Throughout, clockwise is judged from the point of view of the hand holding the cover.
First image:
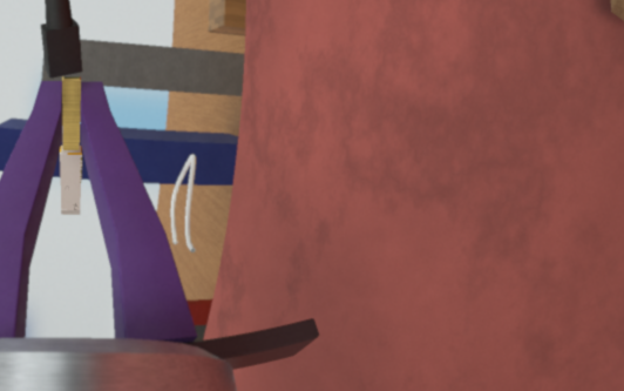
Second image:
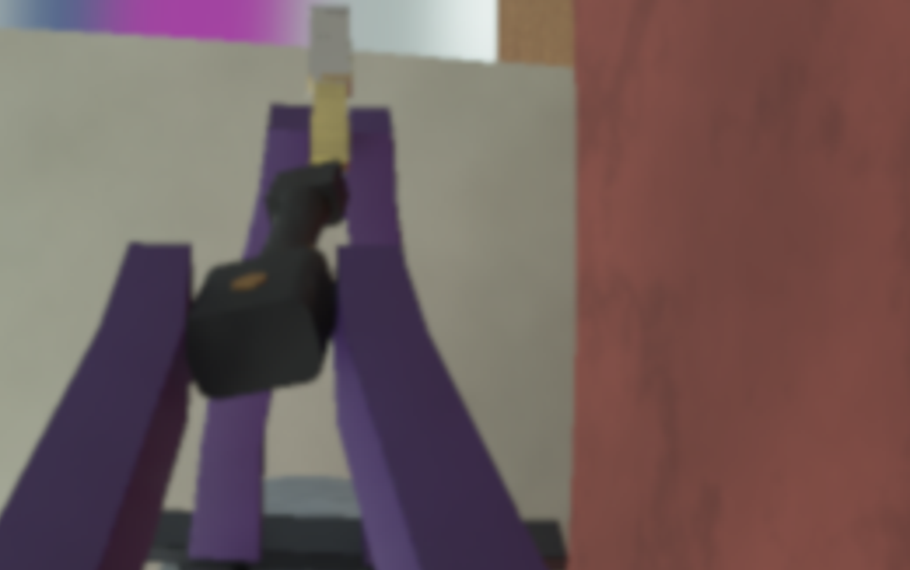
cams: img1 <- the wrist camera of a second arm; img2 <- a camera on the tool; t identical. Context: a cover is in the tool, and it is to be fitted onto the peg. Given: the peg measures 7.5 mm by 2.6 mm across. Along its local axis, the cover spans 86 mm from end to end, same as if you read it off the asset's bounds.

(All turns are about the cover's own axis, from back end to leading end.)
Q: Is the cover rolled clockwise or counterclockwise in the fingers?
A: Counterclockwise
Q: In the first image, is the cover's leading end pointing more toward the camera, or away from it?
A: Away
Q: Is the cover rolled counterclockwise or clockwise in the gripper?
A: Counterclockwise
